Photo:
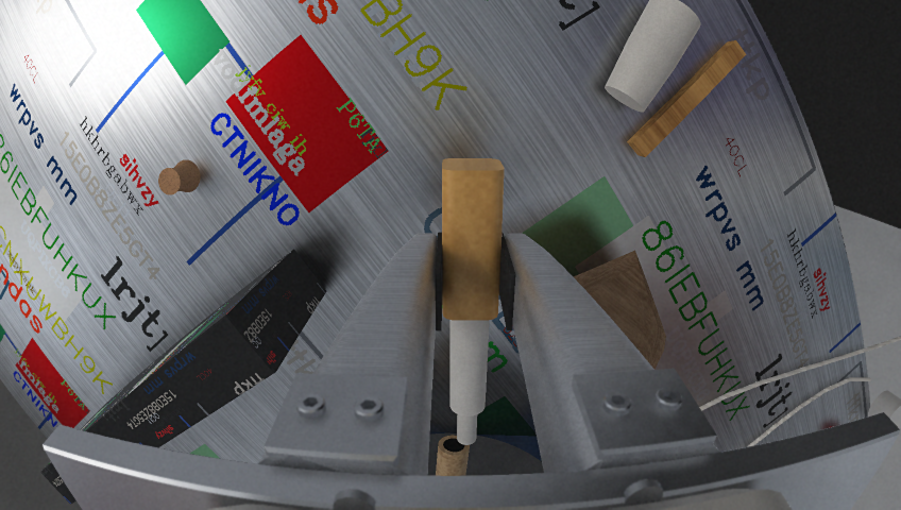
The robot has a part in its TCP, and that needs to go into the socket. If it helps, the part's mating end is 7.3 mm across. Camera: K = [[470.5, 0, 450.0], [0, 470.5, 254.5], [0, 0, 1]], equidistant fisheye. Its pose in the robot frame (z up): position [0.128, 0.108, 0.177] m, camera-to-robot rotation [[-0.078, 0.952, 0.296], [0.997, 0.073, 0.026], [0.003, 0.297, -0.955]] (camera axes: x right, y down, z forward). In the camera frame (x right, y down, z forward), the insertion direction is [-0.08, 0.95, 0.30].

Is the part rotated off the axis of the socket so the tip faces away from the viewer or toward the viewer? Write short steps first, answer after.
Tip at (466, 438)
50 mm back along its center line: (469, 325)
If it were straight, that would be at (480, 319)
The difference has a component of 6.1 px toward the viewer
At about 1.32 px/mm, that's 6.1 / 1.32 = 4.6 mm
Its tail end leans asin(4.6 / 50) = 5° that way, so its tip points away from the viewer
Answer: Away

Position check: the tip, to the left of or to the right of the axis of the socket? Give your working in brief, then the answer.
Tip at (466, 438), socket at (453, 445)
Gap along the axis ≈ 5.7 mm
Pushed straight in, it lands at (465, 449)
Its miss has a component of 11.7 px to the right
Scale that way ≈ 2.62 px/mm
Offset = 11.7 / 2.62 = 4.5 mm
Answer: Right

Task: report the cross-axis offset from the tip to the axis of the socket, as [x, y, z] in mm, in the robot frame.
[0.0, -4.2, -2.5]

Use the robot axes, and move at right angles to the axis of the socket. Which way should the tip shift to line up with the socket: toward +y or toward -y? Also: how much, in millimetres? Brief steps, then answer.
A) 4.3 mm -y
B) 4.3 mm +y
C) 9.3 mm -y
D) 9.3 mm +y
Move to the right ≈ -4.5 mm, along [0.00, 1.00, 0.09]
Move away from the viewer ≈ 2.1 mm, along [0.00, 0.09, -1.00]
y: -4.5 × 1.0 + 2.1 × 0.09 = -4.3 mm
Answer: A

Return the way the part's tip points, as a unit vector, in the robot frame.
[0.99, 0.08, -0.09]

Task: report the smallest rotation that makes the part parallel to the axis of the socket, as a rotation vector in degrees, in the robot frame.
[0, -5, -4]

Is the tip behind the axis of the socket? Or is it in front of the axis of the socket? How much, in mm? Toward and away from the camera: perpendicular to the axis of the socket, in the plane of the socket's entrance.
2.1 mm in front

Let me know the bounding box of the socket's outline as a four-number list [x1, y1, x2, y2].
[443, 438, 464, 451]

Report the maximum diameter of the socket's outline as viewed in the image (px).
21

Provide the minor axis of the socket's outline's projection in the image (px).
13

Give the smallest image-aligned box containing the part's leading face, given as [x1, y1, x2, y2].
[456, 432, 476, 445]

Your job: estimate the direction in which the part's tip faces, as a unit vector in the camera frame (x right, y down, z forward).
[0.00, 0.93, 0.38]

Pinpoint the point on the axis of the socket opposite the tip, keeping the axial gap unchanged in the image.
(455, 433)
